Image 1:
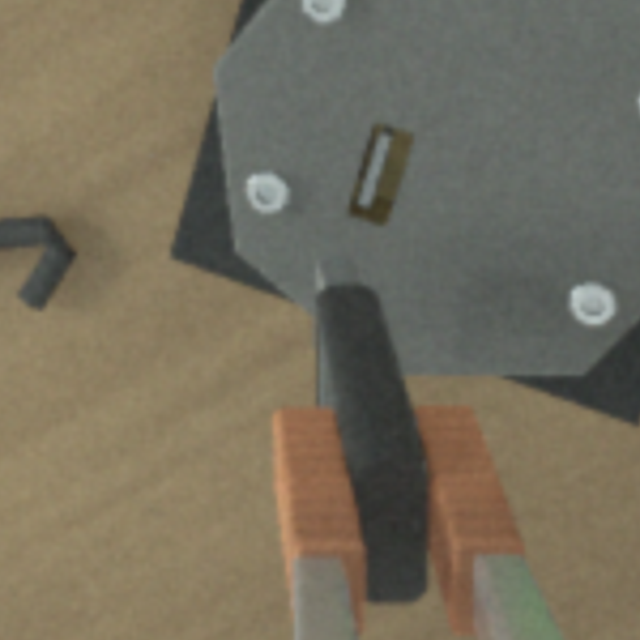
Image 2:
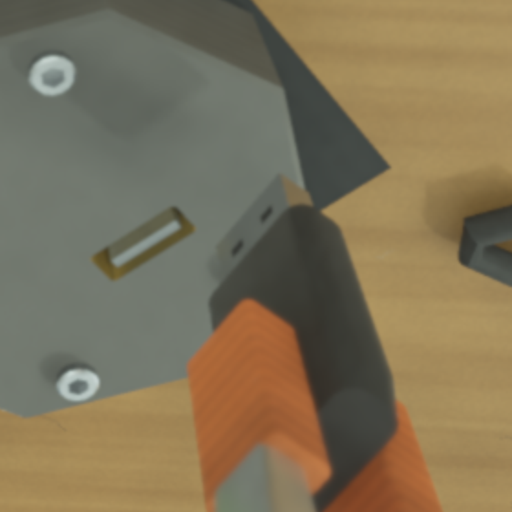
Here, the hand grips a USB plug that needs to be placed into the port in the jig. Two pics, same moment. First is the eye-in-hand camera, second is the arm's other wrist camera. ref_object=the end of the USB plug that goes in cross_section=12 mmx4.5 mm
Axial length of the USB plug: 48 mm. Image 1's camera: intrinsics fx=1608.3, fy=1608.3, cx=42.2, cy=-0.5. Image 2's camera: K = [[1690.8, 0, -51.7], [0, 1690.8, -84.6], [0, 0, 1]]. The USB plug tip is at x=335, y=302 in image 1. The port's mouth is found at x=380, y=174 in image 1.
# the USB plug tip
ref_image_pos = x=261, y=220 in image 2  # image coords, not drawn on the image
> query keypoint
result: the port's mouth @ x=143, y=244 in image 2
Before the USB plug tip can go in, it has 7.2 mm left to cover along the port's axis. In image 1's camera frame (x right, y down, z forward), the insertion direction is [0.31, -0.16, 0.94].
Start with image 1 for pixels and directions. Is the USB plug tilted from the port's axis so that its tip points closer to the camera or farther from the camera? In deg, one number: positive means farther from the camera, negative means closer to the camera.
-1
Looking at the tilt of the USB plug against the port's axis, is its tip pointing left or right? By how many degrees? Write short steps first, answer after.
Tip at x=335, y=302
30 mm back along its center line: x=367, y=432
If it were straight, that would be at x=294, y=399
The difference has a component of 80.0 px right
At about 9.86 px/mm, that's 80.0 / 9.86 = 8.1 mm
Its tail end leans asin(8.1 / 30) = 16° that way, so its tip points left
So: Left, 16 degrees
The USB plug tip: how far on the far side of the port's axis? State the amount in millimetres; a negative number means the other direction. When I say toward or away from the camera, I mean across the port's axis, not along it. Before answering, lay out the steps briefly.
Image 1: tip at x=335, y=302, port at x=380, y=174
Image 2: tip at x=261, y=220, port at x=143, y=244
Let g be the gap along the axis, d the offset away from image 1's camera, and s the offset to the right in image 1
s ≈ 1.1 mm
In image 1 it looks 16.6 mm out along the axis: 0.29 g + 0.96 d - 0.01 s = 16.6
In image 2 it looks 0.6 mm out along the axis: 0.67 g - 0.23 d - 0.71 s = 0.6
Solving: g = 7.2 mm, d = 15.1 mm
So: 15.1
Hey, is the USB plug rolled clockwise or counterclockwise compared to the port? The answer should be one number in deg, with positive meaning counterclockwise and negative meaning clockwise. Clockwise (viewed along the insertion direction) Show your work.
Across its tip, its midline runs from x=317, y=303 to x=354, y=302
Matched to the port, that would run from x=317, y=298 to x=353, y=307
So it's rolled about 17° counterclockwise
So: 17
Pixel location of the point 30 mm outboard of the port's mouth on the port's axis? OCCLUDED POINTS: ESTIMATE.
x=348, y=249
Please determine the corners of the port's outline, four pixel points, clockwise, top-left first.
x=374, y=120, x=416, y=134, x=386, y=228, x=345, y=214
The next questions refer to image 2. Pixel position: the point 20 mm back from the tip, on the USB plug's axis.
x=283, y=304
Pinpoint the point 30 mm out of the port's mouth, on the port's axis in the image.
x=191, y=429
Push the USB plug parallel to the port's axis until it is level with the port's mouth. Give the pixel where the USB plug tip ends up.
x=247, y=181
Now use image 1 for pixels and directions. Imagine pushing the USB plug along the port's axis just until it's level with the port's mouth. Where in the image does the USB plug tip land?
x=343, y=283
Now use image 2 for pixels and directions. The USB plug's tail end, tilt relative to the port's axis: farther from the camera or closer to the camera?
Closer
